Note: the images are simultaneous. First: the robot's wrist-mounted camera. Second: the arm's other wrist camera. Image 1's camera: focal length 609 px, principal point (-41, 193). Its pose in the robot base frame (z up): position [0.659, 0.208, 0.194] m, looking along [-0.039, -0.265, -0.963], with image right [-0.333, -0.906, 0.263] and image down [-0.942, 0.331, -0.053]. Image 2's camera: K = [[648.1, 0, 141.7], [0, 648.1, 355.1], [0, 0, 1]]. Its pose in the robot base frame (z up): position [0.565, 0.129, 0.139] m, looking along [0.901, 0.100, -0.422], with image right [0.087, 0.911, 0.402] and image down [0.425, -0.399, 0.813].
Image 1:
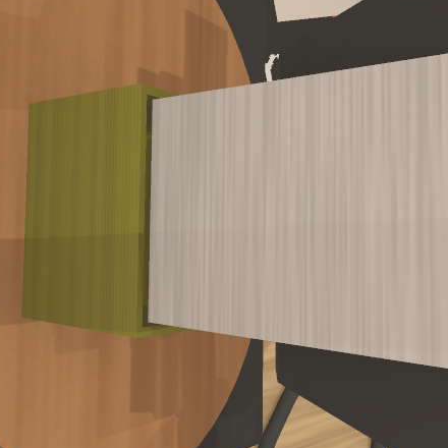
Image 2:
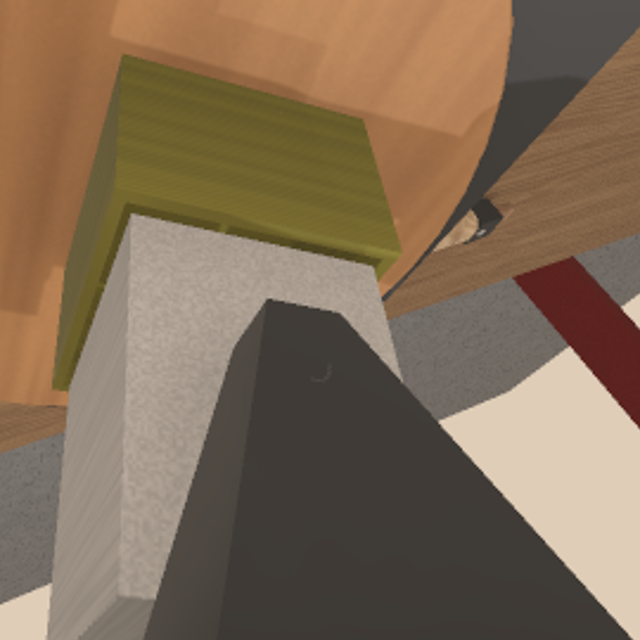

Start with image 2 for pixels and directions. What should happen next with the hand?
It's lined up and straight, so push it straight in.
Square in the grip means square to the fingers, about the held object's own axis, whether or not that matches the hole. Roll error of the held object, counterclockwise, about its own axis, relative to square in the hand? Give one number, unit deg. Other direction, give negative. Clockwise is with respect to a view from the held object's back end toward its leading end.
0
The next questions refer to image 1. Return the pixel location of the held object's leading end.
(194, 214)
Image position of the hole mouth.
(192, 214)
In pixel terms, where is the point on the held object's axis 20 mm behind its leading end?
(325, 214)
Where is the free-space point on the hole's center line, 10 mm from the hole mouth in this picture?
(252, 214)
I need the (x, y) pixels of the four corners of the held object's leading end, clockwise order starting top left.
(152, 99), (233, 125), (231, 312), (147, 322)
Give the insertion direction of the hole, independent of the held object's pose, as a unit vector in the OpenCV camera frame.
[-0.65, 0.02, 0.76]
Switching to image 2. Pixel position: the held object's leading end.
(201, 333)
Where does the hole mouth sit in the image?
(201, 331)
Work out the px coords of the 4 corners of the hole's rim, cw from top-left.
(125, 202), (383, 259), (250, 415), (63, 385)
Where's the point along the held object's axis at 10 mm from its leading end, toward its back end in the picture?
(204, 402)
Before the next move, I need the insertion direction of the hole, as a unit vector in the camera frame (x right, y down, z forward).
[0.01, -0.82, 0.57]
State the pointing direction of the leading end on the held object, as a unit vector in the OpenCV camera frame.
[0.01, -0.82, 0.57]
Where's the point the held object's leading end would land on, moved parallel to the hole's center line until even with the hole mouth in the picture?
(201, 331)
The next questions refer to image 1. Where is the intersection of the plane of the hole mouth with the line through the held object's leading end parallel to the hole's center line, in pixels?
(192, 214)
